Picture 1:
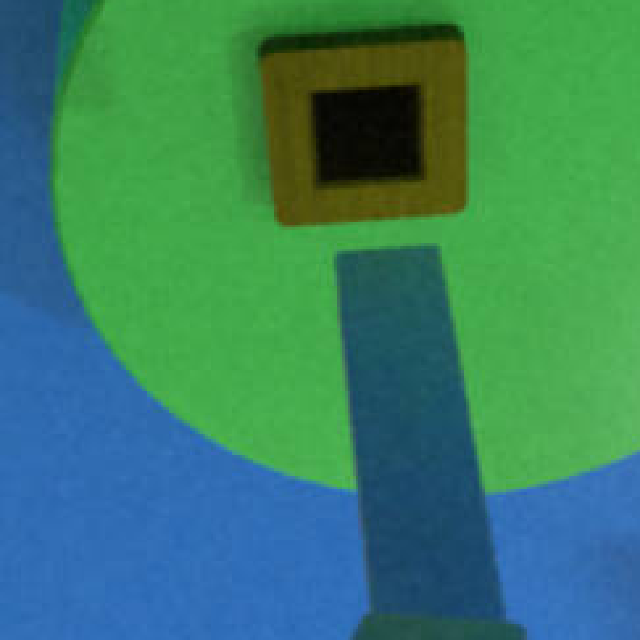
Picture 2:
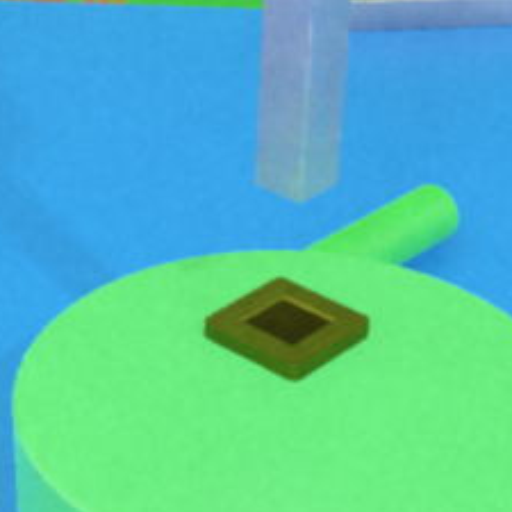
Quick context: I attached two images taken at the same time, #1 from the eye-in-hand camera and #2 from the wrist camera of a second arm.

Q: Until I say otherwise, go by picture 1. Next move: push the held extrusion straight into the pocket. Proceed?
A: Yes. It's lined up and straight, so push it straight in.

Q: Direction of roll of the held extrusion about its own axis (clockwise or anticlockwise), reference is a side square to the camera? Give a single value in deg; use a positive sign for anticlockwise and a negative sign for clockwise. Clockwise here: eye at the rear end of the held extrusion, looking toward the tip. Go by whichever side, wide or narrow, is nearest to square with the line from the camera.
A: -4

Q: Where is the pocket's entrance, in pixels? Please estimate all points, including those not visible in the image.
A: (367, 137)

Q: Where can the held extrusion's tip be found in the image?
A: (389, 290)

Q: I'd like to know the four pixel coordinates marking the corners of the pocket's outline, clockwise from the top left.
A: (312, 95), (418, 87), (420, 177), (319, 185)

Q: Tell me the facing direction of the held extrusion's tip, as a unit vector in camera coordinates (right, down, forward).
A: [-0.09, -0.72, 0.69]

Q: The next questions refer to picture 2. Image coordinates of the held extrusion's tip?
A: (296, 183)

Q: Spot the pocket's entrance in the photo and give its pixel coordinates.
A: (287, 319)

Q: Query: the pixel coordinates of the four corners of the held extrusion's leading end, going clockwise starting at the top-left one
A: (253, 183), (291, 163), (338, 183), (300, 203)

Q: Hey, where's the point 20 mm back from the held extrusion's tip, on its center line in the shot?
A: (303, 70)

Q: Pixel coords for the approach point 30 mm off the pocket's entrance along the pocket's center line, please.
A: (297, 163)

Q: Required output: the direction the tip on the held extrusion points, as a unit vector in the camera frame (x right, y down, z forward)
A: [-0.01, 0.84, 0.54]

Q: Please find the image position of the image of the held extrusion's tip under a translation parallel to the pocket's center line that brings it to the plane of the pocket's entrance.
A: (287, 319)

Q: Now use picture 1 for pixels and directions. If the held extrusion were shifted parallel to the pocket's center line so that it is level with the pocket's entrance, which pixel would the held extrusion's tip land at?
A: (367, 137)
